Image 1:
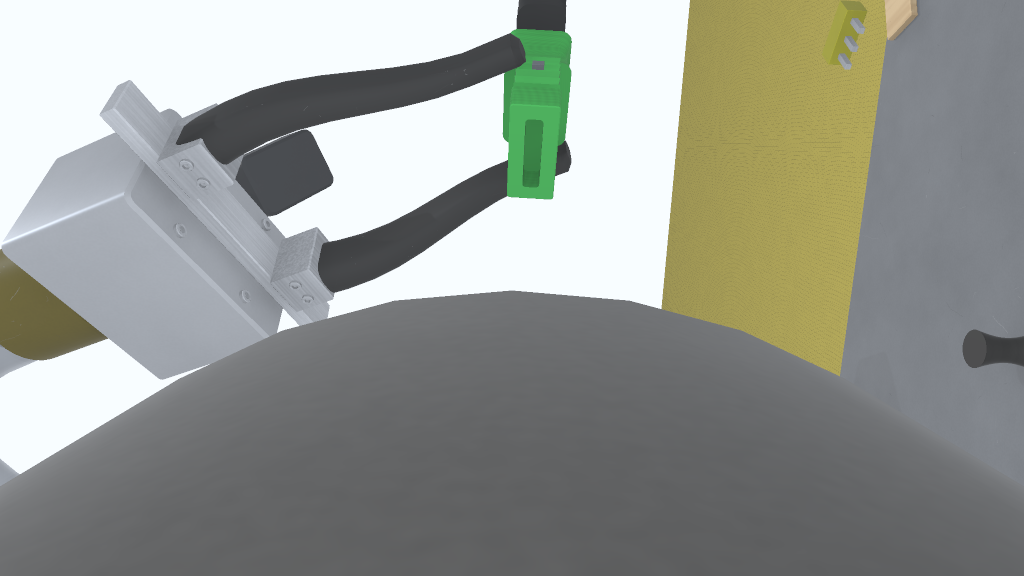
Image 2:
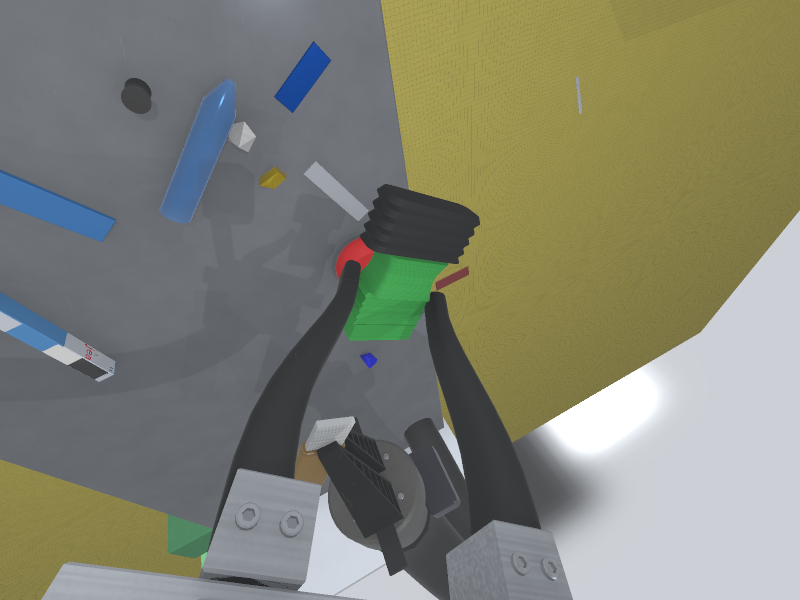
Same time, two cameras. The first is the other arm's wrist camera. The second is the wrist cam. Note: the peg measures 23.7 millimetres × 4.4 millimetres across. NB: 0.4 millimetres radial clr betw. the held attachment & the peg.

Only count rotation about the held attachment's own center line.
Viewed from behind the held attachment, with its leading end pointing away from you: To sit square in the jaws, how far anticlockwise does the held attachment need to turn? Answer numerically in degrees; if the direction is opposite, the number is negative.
-24.8
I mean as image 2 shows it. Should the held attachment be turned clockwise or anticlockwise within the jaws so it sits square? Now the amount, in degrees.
clockwise, 24.8 deg
